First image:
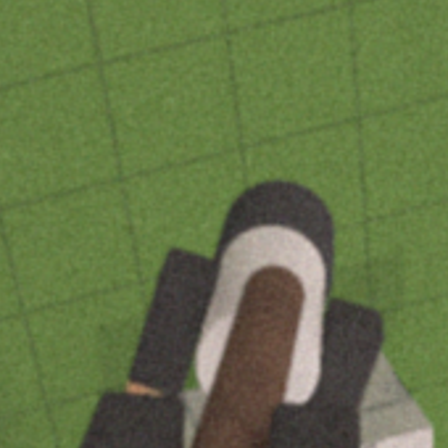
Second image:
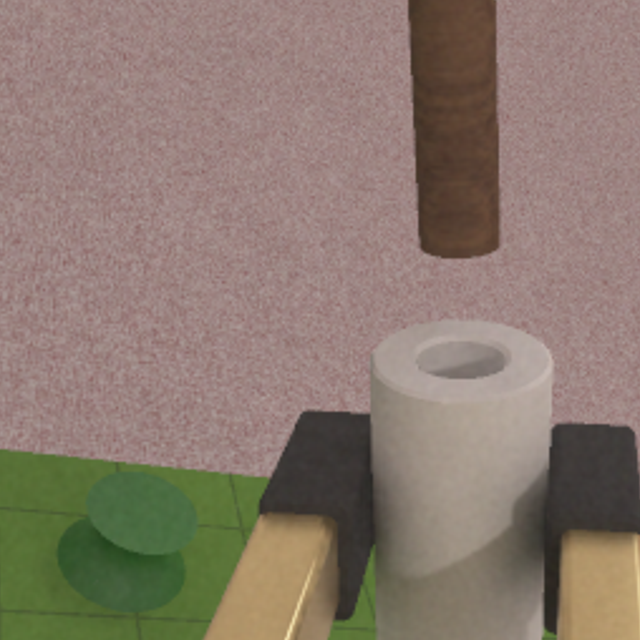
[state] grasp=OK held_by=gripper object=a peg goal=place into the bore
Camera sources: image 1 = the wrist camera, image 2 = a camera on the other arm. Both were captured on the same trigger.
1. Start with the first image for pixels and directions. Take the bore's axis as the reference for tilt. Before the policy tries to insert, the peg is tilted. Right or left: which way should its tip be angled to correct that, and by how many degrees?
Left, 2 degrees

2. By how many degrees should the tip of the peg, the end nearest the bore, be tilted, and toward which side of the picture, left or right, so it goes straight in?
2° to the left

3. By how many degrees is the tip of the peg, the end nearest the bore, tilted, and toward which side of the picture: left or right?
2° to the right

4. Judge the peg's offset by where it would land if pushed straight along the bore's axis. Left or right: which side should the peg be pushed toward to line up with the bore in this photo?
left

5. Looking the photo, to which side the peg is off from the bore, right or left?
Right

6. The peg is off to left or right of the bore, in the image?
Right

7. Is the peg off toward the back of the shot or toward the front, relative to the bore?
Toward the front

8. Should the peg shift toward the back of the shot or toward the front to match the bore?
Toward the back

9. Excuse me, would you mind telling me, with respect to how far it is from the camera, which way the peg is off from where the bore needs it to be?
Too near the camera
